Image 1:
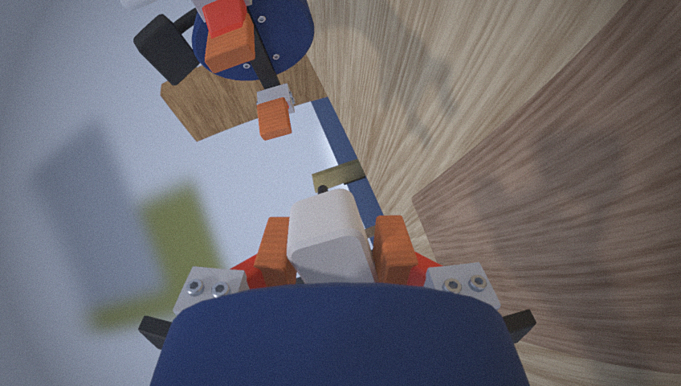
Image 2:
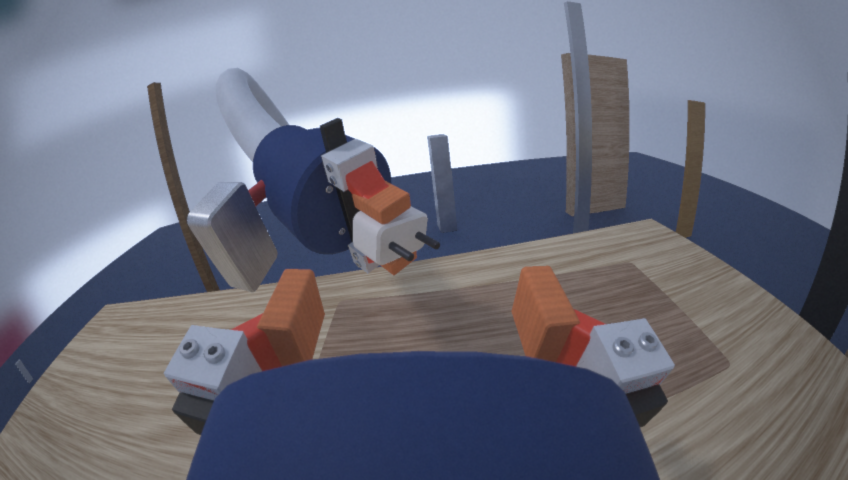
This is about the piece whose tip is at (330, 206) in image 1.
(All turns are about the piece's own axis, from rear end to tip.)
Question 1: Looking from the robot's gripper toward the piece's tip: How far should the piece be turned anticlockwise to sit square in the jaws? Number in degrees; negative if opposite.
-17
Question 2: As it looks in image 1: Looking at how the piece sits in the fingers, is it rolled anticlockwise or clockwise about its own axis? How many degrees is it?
Anticlockwise, 17°
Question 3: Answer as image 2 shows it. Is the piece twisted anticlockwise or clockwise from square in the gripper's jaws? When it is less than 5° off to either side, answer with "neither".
Clockwise
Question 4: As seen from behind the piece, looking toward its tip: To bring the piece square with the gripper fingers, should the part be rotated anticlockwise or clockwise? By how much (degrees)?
Clockwise, 17°
